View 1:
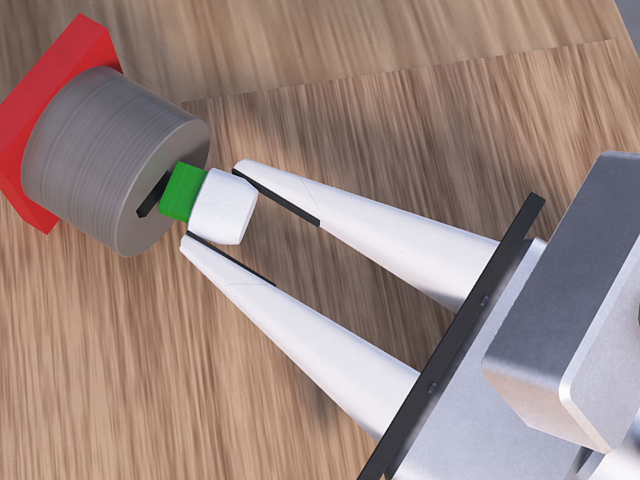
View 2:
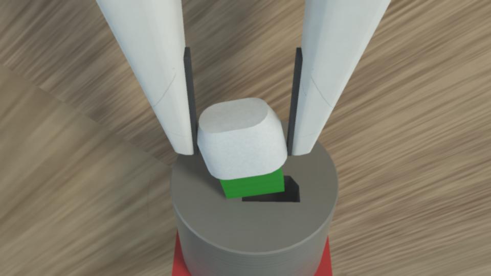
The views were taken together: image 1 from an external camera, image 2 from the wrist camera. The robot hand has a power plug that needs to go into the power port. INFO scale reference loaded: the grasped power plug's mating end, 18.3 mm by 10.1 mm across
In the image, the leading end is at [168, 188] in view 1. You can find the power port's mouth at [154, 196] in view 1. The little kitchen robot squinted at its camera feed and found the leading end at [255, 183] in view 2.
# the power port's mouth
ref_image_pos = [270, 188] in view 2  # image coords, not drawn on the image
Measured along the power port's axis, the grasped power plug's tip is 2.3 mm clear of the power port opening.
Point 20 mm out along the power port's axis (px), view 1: [201, 224]
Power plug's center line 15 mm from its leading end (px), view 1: [208, 203]
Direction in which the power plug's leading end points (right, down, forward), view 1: [-0.94, -0.33, 0.03]
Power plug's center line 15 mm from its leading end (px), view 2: [245, 151]
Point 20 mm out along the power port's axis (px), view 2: [273, 149]
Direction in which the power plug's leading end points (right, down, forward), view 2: [0.23, 0.71, 0.67]
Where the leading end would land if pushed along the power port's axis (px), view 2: [255, 187]
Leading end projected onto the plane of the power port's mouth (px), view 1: [162, 185]
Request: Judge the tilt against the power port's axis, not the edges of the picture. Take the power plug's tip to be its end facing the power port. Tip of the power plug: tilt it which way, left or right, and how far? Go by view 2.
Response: 14° to the left
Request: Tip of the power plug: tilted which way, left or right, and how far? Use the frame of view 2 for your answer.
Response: 14° to the right
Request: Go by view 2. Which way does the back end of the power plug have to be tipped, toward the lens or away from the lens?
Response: Toward the lens
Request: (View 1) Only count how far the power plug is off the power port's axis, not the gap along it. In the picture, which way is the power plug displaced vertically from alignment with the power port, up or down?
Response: Up
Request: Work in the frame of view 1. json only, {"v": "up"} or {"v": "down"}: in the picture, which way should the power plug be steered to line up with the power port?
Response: {"v": "down"}
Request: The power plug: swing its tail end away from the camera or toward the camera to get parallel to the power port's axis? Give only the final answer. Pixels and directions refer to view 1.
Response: Toward
